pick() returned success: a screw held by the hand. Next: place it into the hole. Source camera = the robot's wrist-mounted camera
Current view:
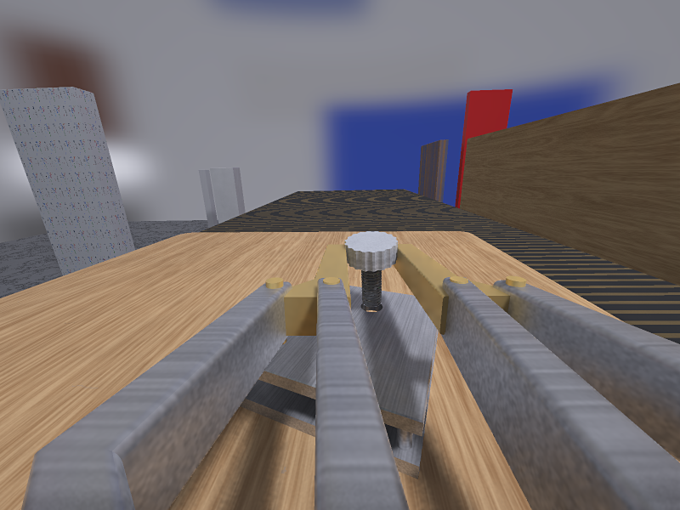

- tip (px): [371, 301]
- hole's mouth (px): [371, 306]
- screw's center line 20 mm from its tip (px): [371, 267]
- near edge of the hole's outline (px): [371, 312]
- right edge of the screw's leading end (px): [381, 302]
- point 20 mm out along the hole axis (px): [372, 270]
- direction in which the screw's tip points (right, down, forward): [0.07, 0.89, 0.45]
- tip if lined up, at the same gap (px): [371, 301]
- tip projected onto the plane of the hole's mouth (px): [371, 306]
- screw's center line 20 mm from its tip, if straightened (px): [372, 265]
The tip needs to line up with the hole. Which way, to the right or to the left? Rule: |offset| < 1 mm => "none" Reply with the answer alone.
none
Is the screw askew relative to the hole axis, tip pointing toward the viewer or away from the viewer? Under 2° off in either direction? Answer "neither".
away
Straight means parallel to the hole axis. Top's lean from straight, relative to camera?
9° toward the camera.
